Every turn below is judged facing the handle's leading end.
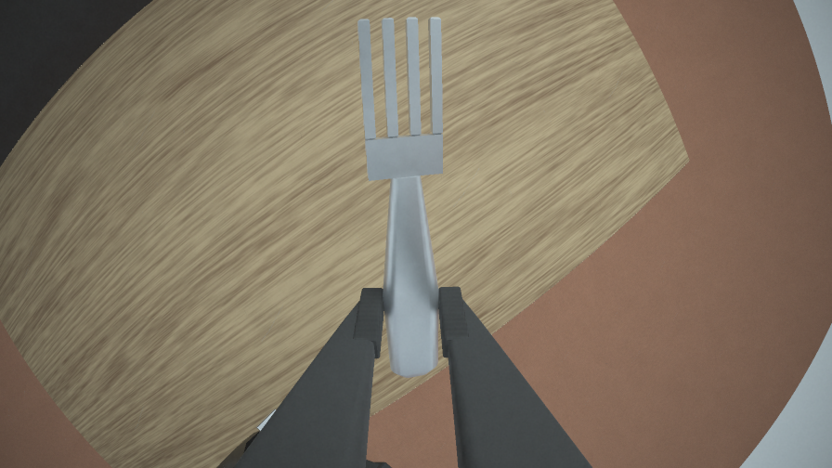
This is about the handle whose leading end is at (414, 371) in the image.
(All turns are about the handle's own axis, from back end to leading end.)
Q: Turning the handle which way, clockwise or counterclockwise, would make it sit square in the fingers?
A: counterclockwise
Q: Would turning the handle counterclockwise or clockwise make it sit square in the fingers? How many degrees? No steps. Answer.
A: 12° counterclockwise
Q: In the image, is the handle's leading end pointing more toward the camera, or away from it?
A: away
